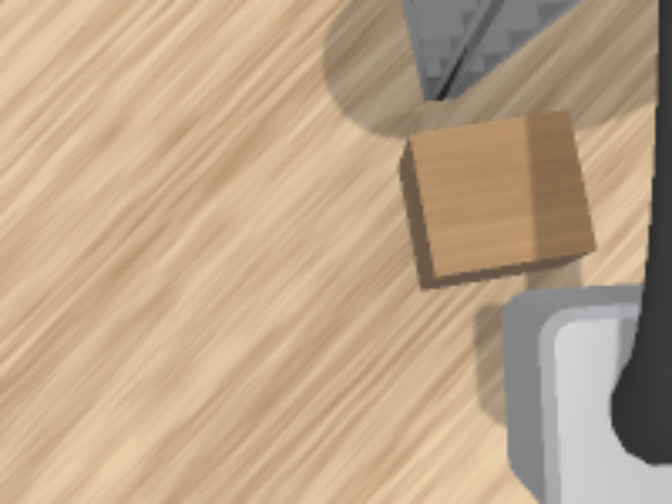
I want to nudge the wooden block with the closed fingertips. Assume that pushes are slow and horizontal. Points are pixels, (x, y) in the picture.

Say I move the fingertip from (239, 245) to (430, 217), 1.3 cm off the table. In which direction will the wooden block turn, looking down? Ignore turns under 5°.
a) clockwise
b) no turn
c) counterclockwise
b
